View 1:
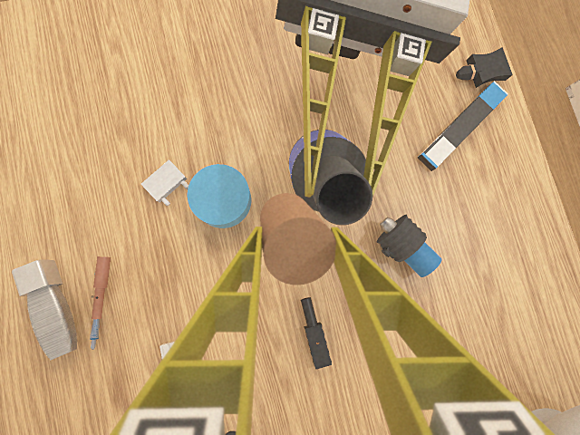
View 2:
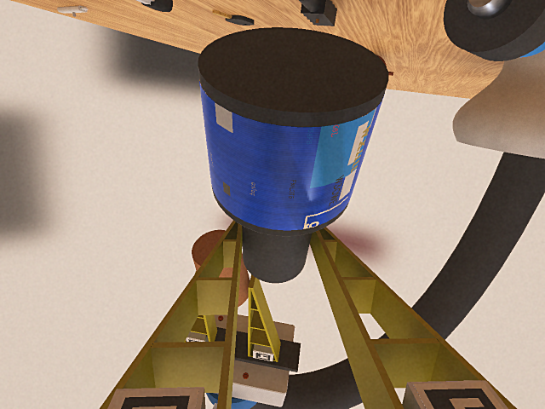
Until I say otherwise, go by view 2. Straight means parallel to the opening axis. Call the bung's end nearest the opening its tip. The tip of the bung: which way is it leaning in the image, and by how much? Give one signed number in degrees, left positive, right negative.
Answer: 6°
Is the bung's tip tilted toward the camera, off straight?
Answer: No.
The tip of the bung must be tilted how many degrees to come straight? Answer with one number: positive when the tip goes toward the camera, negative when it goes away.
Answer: +2°
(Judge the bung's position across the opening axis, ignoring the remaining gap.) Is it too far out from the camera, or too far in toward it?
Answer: Too far out from the camera, 14.8 mm.
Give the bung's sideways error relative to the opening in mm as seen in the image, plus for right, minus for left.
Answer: -31.2 mm
